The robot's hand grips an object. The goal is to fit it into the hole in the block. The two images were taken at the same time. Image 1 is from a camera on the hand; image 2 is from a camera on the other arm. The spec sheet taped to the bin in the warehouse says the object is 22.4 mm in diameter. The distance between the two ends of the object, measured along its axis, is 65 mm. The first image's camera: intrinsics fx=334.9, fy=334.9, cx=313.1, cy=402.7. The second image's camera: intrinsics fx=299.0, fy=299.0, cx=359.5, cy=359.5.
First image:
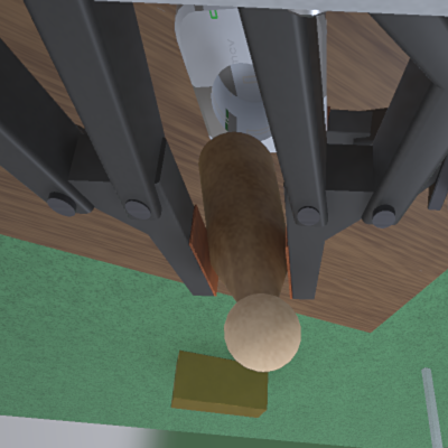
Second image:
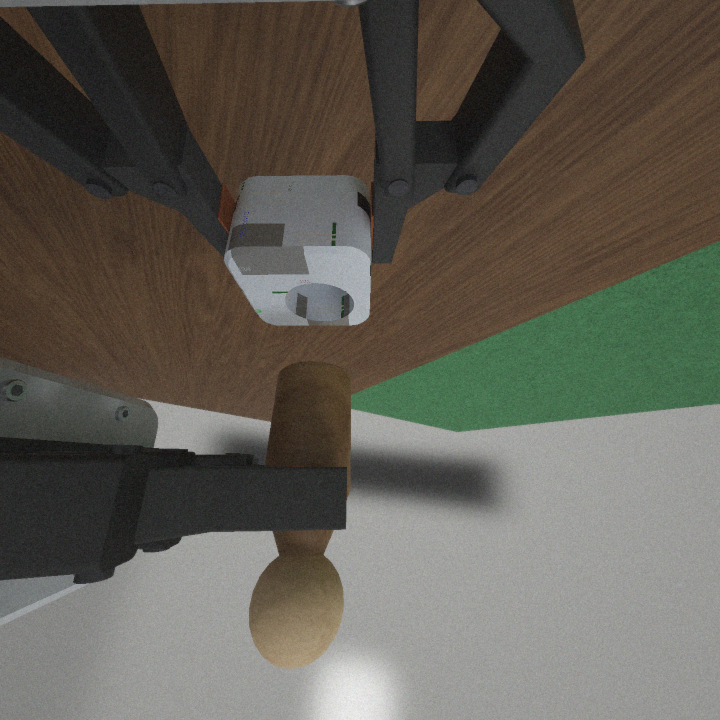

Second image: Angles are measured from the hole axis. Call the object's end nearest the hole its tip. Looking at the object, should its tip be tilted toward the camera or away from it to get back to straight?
toward
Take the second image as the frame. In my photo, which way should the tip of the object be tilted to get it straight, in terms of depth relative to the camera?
Toward the camera
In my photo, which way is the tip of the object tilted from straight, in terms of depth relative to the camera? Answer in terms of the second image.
Away from the camera
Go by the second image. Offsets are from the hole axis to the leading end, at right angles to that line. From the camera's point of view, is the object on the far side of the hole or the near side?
The far side
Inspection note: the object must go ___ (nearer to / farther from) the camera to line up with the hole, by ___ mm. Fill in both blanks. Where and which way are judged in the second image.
Nearer to, 2.9 mm
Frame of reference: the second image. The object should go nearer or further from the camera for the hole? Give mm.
Nearer, 2.9 mm.
